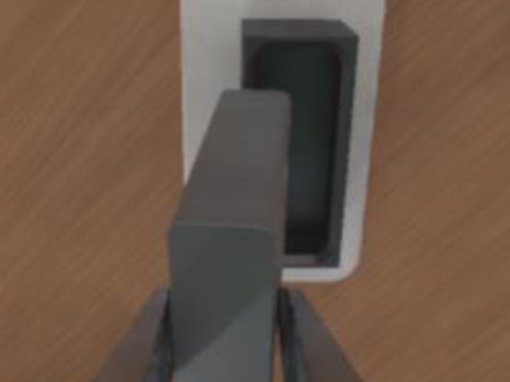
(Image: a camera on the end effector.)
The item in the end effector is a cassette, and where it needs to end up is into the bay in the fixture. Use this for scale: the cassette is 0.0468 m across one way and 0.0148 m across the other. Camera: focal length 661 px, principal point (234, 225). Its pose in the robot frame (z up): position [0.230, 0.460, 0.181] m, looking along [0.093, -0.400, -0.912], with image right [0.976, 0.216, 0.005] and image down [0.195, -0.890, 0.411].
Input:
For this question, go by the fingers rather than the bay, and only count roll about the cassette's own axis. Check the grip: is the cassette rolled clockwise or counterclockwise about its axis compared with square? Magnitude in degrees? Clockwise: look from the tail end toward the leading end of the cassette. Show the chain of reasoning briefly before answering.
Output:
Across its leading end, its midline runs from (219, 190) to (286, 193)
Square in the fingers, that would run from (219, 190) to (286, 194)
So it's rolled about 0°
So: 0°
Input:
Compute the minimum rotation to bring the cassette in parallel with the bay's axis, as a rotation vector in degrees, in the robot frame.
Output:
[-7, 5, 0]
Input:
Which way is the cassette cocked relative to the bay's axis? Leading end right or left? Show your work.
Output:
Leading end at (253, 192)
50 mm back along its center line: (225, 338)
If it were straight, that would be at (263, 312)
The difference has a component of 42.5 px left
At about 6.47 px/mm, that's 42.5 / 6.47 = 6.6 mm
Its tail end leans asin(6.6 / 50) = 8° that way, so its leading end points right
So: right
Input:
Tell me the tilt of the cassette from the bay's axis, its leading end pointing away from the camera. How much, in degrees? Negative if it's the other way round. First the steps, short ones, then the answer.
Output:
Leading end at (253, 192)
50 mm back along its center line: (225, 338)
If it were straight, that would be at (263, 312)
The difference has a component of 22.0 px away from the camera
At about 5.54 px/mm, that's 22.0 / 5.54 = 4.0 mm
Its tail end leans asin(4.0 / 50) = 5° that way, so its leading end points towards the camera
So: -5
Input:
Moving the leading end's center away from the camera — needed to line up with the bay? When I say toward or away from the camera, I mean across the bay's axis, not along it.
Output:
no
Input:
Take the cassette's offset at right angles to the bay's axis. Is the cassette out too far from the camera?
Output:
Yes
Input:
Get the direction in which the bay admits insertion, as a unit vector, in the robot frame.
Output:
[0.00, 0.00, -1.00]
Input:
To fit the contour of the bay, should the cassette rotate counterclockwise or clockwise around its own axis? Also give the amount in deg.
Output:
0°
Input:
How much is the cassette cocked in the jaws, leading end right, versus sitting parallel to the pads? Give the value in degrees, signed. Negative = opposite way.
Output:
+7
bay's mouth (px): (295, 161)
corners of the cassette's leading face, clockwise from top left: (219, 88), (291, 91), (282, 281), (220, 277)
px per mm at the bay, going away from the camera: 4.0
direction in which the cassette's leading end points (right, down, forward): [0.11, -0.50, 0.86]
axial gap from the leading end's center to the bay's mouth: 11.5 mm
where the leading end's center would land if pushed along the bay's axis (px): (251, 174)
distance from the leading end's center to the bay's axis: 10.7 mm
